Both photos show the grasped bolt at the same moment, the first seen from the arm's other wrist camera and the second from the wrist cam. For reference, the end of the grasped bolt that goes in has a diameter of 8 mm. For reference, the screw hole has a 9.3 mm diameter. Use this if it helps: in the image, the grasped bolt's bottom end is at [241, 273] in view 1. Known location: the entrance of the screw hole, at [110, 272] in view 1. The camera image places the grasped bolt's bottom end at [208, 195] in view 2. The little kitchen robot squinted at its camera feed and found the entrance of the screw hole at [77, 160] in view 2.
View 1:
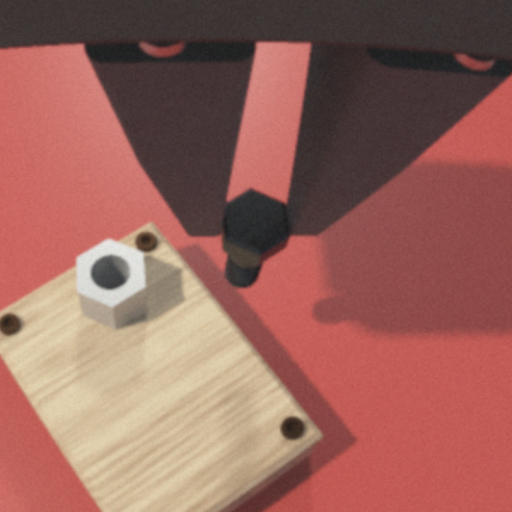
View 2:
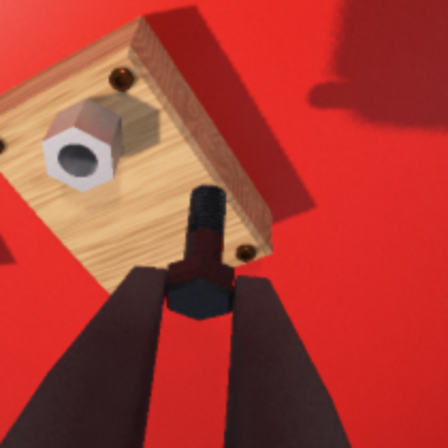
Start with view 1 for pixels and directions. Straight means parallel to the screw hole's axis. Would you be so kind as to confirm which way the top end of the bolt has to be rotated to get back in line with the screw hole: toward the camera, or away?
Away
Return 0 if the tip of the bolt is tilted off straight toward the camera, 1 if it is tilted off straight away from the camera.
1
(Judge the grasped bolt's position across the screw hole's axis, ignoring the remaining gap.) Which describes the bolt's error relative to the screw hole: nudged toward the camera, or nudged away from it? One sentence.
It's nudged toward the camera.
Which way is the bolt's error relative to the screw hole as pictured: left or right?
Right
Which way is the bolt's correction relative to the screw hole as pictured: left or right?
Left
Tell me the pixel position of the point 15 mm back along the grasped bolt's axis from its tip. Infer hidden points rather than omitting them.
[248, 246]
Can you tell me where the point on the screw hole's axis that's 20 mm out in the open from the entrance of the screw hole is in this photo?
[103, 225]
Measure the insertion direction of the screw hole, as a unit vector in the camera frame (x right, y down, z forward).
[0.00, 0.40, 0.92]
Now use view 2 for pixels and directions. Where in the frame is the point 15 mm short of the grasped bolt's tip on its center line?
[203, 250]
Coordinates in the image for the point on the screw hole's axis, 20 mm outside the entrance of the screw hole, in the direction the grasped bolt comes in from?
[54, 219]
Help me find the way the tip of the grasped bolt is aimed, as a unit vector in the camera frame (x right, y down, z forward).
[0.09, -0.60, 0.79]
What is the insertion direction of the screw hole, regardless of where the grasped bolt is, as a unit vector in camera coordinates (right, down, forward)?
[0.09, -0.50, 0.86]
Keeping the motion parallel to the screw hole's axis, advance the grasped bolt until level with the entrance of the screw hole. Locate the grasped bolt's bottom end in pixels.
[209, 184]
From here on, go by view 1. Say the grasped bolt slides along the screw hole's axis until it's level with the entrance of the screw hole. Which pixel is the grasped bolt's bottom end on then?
[240, 281]
